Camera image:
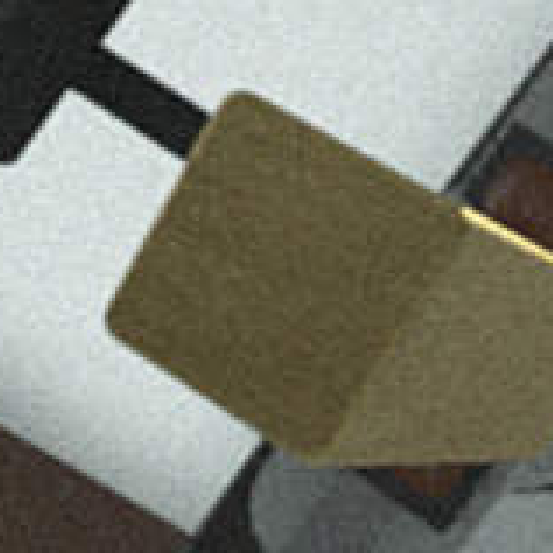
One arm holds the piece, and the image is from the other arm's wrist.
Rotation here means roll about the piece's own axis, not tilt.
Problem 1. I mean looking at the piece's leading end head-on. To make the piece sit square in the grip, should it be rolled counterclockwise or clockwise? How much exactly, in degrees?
4.0 deg clockwise
